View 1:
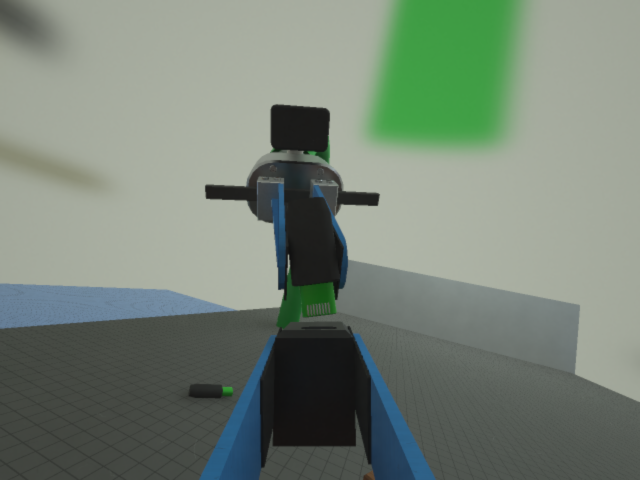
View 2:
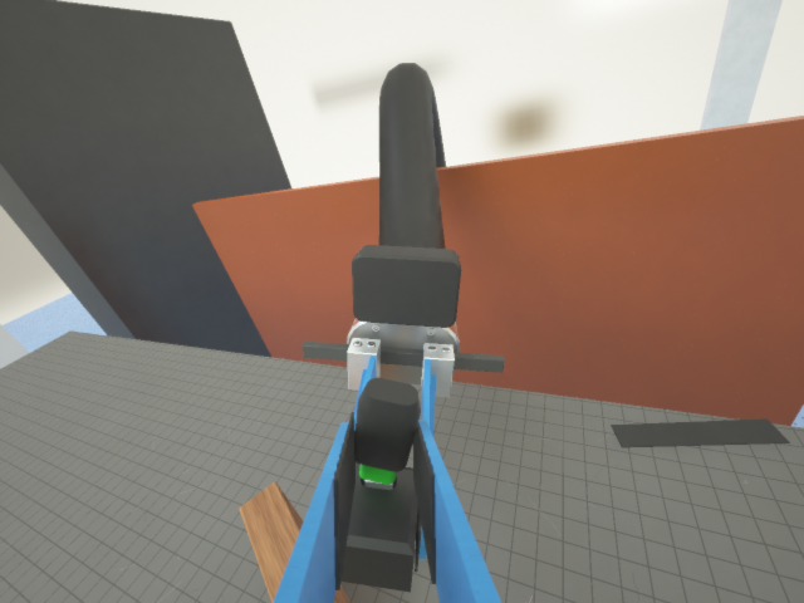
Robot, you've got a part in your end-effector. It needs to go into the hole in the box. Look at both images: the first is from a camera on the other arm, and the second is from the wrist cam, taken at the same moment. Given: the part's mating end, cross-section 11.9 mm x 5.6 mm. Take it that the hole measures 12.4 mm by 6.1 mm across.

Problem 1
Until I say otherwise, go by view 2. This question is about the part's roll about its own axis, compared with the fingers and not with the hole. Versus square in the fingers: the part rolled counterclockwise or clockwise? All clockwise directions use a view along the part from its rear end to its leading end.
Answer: clockwise
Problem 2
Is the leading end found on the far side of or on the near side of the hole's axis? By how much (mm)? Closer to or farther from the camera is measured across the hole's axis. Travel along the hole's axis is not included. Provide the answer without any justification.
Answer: near side, 0.4 mm
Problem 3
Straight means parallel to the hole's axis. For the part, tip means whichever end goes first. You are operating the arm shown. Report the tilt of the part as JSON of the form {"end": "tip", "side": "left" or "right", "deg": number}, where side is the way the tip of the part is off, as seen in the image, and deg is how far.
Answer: {"end": "tip", "side": "left", "deg": 6.3}
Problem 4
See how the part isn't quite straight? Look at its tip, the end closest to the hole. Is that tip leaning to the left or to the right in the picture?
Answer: Left
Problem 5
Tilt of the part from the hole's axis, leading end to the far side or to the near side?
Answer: far side
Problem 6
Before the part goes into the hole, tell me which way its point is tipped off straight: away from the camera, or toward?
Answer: Away
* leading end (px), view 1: (319, 315)
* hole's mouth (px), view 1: (318, 327)
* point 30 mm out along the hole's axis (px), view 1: (318, 241)
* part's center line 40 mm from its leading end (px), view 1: (306, 205)
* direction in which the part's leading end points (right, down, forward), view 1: [0.12, 0.97, -0.19]
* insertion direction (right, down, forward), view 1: [0.01, 0.98, -0.18]
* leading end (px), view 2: (377, 474)
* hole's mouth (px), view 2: (378, 479)
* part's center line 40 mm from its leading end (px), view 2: (391, 395)
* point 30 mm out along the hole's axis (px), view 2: (377, 424)
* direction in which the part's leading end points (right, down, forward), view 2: [-0.13, 0.81, 0.57]
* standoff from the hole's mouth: 4.2 mm
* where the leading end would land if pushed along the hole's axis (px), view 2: (377, 480)
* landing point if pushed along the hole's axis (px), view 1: (319, 327)
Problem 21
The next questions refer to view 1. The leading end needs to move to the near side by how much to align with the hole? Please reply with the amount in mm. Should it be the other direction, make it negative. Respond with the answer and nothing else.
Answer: 0.5
